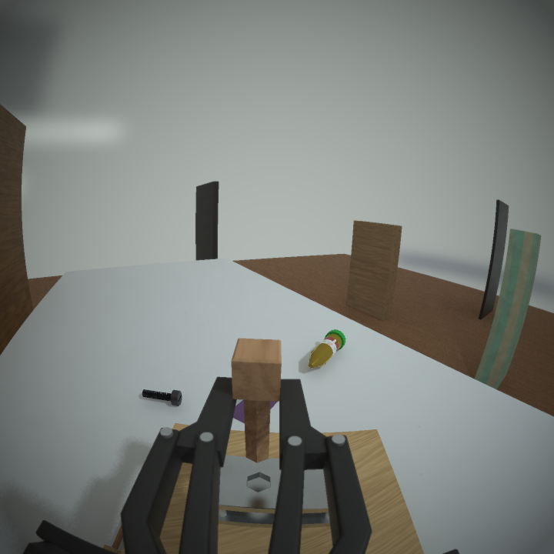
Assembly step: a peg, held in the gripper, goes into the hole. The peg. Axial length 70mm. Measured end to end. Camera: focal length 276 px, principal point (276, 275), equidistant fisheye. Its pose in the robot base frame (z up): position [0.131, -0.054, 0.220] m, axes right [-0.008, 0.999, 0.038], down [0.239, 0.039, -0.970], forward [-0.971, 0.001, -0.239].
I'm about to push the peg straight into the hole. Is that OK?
Yes. It's lined up and straight, so slide it straight in.
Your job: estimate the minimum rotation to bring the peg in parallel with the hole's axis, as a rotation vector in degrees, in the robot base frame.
[0, 0, 0]
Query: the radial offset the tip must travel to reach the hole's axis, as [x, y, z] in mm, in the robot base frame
[-0.1, 0.5, 0.0]
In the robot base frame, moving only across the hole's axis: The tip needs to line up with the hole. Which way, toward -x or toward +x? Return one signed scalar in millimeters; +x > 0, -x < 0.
0
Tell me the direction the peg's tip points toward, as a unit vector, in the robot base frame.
[0.00, 0.00, -1.00]
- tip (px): (257, 453)
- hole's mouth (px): (258, 481)
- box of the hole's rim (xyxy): [246, 472, 270, 491]
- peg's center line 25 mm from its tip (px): (257, 423)
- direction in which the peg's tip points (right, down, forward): [-0.04, 0.97, 0.24]
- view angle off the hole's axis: 33°
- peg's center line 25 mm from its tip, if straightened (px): (257, 423)
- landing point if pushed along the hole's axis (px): (257, 481)
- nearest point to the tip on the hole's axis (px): (258, 453)
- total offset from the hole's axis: 0 mm
